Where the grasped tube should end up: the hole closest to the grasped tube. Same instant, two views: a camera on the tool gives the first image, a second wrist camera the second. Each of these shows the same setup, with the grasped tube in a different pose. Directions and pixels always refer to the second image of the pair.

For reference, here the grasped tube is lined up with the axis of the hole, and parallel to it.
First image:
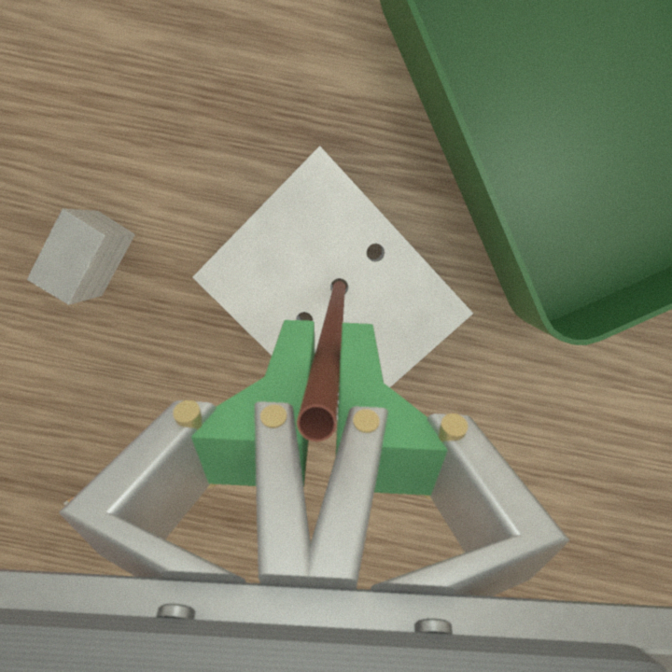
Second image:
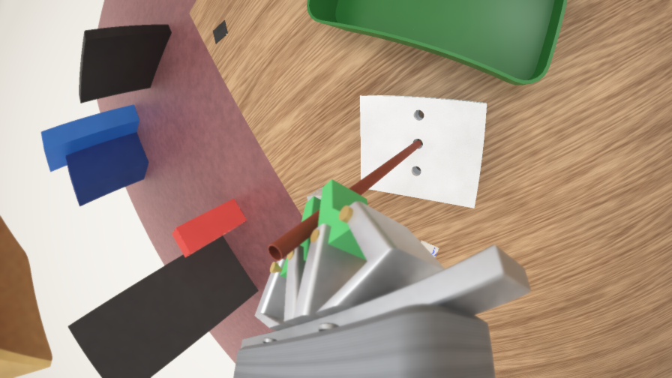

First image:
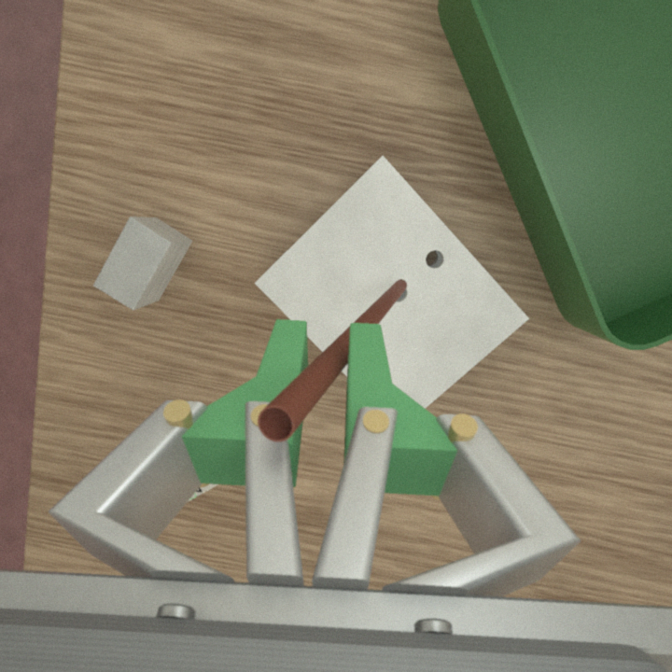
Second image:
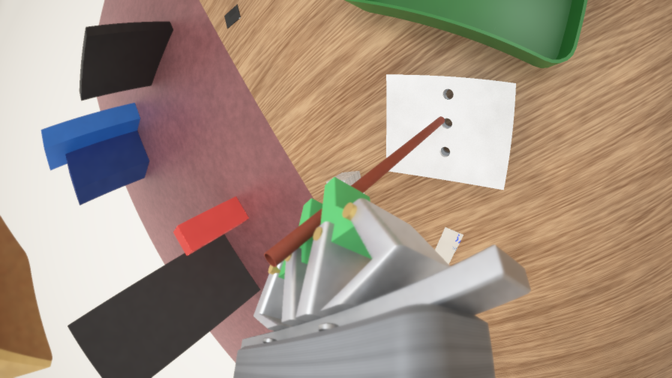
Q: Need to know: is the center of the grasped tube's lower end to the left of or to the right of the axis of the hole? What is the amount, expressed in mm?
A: 3.6 mm left
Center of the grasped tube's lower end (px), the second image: (441, 120)
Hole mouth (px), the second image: (446, 123)
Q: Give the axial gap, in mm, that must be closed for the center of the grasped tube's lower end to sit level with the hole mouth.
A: Can't tell exactly from this far: probably 1 to 25 mm. A closer look would settle it.

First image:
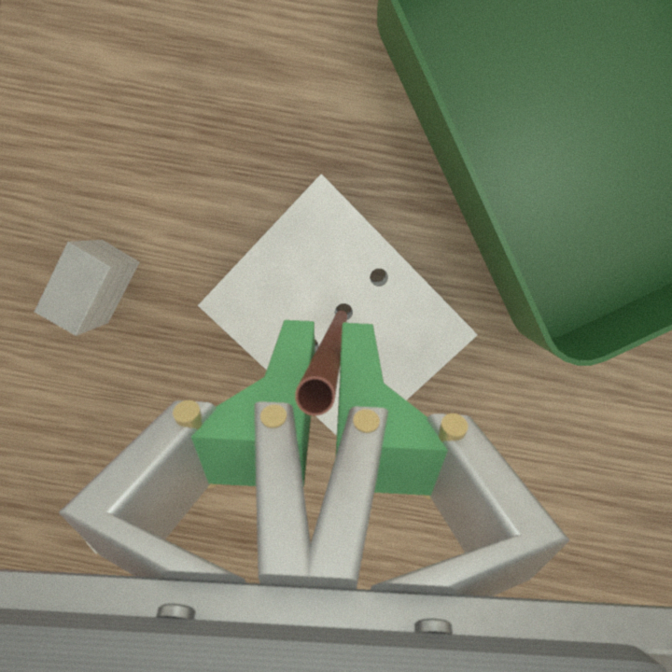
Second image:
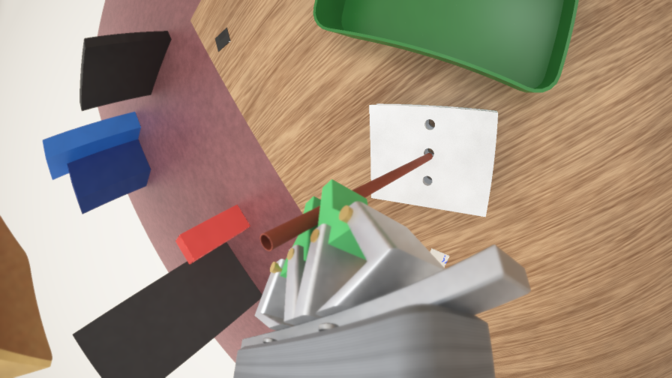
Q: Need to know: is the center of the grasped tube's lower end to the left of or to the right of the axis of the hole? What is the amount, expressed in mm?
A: 0.7 mm right
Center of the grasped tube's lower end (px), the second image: (429, 156)
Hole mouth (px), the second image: (428, 153)
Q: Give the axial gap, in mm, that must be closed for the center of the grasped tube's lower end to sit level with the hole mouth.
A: Can't tell exactly from this far: probably 0 to 16 mm. A closer look would settle it.

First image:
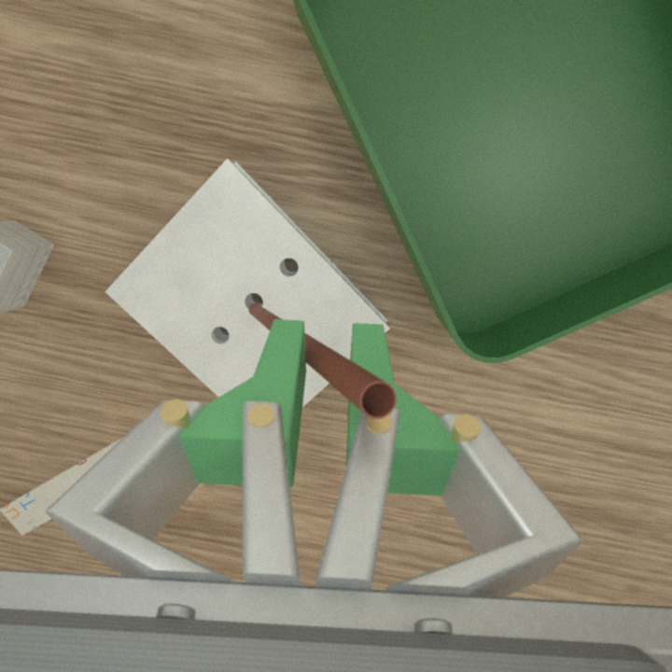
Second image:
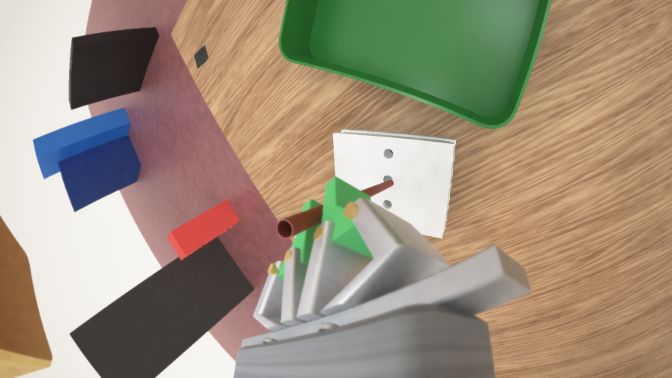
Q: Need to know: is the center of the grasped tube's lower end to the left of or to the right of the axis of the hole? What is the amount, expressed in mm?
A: 3.0 mm right
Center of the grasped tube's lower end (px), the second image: (390, 183)
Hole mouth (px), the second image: (387, 180)
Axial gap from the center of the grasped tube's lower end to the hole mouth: 1.1 mm

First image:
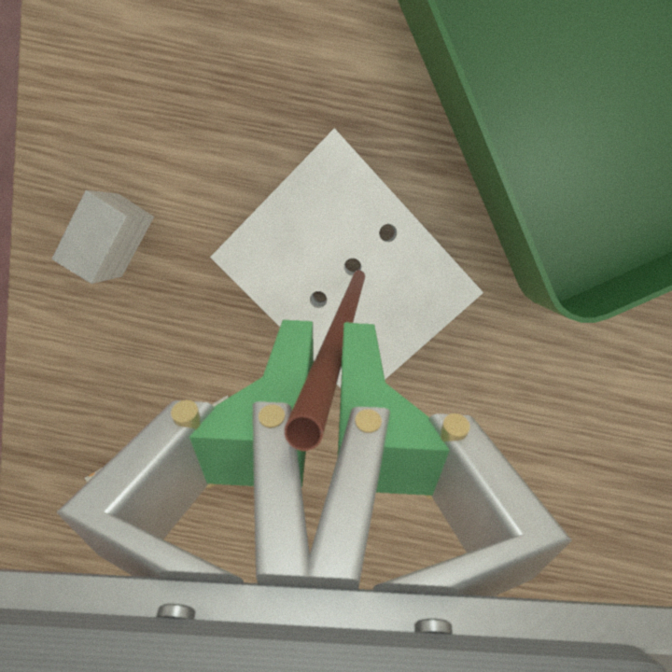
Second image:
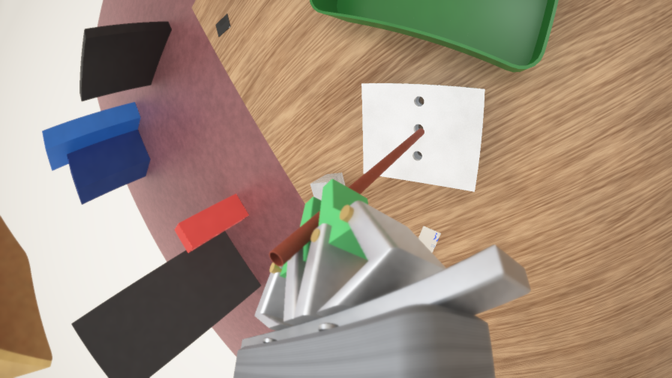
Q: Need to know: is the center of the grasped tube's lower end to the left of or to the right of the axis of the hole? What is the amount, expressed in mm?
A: 4.8 mm right
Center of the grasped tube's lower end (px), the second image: (421, 131)
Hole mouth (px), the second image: (418, 129)
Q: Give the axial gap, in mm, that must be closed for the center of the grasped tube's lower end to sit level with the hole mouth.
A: Can't tell exactly from this far: probably 2 to 26 mm. A closer look would settle it.

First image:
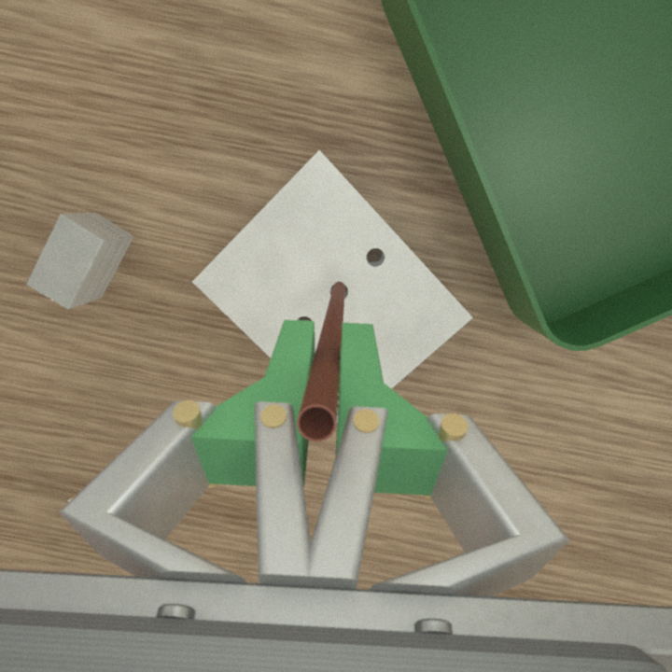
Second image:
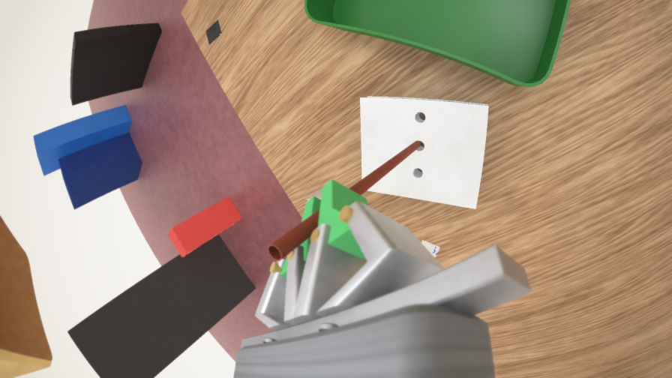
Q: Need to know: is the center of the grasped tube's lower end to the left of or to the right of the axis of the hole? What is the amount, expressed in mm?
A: 1.6 mm left
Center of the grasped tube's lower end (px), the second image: (417, 144)
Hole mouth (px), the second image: (419, 145)
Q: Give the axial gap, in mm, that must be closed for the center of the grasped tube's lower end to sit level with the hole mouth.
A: Can't tell exactly from this far: probably 0 to 16 mm. A closer look would settle it.
